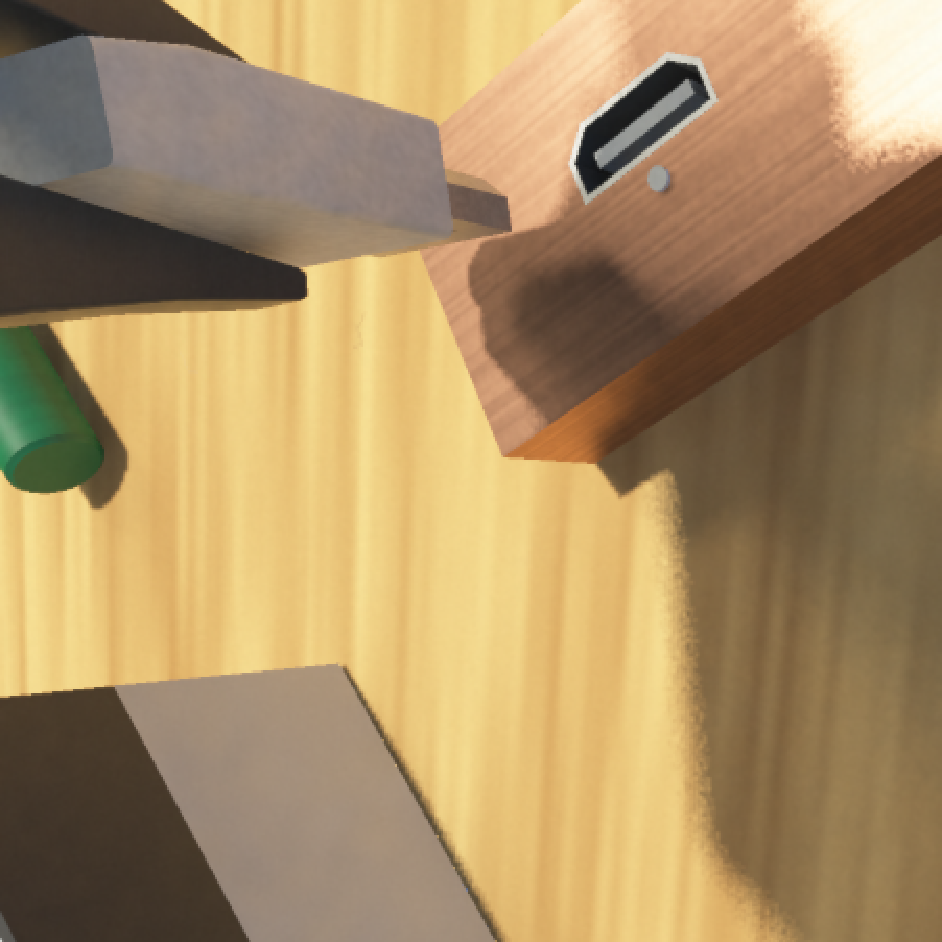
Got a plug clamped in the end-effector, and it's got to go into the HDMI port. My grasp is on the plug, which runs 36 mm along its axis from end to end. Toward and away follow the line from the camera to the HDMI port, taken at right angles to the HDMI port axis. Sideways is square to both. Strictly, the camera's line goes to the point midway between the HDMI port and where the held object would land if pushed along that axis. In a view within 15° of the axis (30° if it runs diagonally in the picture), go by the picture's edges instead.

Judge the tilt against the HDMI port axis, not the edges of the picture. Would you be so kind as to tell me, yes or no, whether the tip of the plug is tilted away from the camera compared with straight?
Yes
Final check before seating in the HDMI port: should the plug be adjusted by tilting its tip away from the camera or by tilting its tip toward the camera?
It should be adjusted by tilting its tip 6° toward the camera.
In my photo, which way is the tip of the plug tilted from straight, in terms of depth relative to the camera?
Away from the camera
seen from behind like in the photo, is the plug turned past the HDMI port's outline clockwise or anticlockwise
clockwise
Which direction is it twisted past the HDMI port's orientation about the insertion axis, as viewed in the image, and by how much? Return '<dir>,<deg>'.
clockwise,21
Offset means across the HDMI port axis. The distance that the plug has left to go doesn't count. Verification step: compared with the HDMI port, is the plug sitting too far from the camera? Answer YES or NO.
YES
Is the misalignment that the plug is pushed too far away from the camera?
Yes
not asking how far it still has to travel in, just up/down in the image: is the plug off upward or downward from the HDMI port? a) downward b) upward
a
